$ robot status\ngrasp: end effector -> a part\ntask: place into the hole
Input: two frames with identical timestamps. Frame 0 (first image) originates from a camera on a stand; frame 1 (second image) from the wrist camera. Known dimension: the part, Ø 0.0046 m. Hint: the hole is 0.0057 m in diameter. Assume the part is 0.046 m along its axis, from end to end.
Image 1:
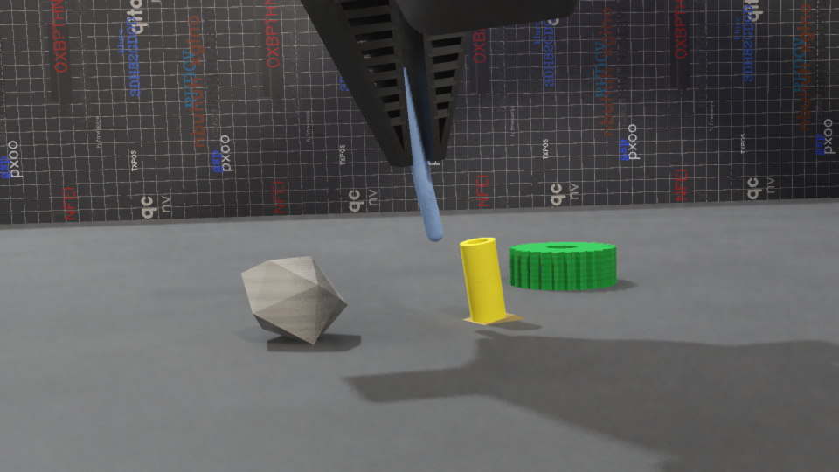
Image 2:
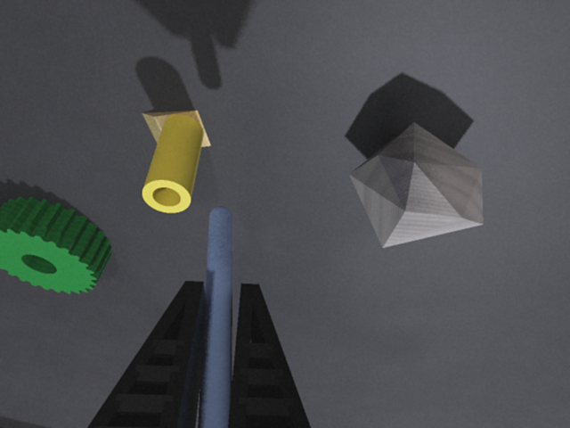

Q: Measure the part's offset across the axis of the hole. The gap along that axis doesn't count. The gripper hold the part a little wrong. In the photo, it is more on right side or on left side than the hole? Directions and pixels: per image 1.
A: Left side
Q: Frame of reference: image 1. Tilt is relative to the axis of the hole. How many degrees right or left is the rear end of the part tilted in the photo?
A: 4° left.
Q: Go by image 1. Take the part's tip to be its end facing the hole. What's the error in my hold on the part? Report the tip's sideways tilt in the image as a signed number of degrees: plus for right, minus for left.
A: 4°
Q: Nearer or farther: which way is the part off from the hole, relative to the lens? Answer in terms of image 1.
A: Nearer
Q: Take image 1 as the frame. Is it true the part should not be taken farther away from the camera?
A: No
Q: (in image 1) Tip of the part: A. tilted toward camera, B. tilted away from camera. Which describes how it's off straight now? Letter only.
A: B
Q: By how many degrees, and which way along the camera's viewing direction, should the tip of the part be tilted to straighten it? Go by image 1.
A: 2° toward the camera
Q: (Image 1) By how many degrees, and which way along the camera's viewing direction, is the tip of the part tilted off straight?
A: 2° away from the camera
